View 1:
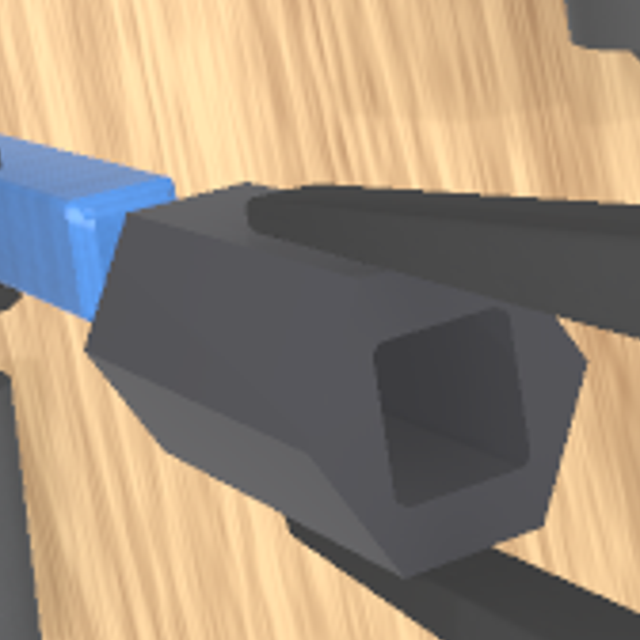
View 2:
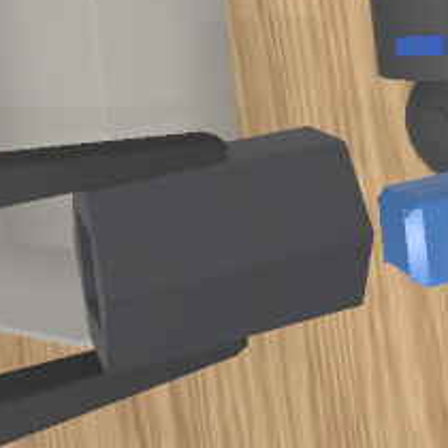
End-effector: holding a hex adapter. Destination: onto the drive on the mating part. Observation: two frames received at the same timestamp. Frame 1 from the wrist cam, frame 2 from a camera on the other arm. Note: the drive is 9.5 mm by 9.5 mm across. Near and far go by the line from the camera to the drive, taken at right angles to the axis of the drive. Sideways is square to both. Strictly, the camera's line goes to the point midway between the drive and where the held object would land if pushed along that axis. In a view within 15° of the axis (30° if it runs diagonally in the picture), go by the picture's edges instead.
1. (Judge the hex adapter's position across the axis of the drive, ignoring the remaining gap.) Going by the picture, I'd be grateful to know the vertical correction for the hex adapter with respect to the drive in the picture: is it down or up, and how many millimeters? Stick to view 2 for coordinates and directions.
Down, 4.3 mm
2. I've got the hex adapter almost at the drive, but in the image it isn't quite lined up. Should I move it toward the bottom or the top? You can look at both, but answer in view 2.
bottom
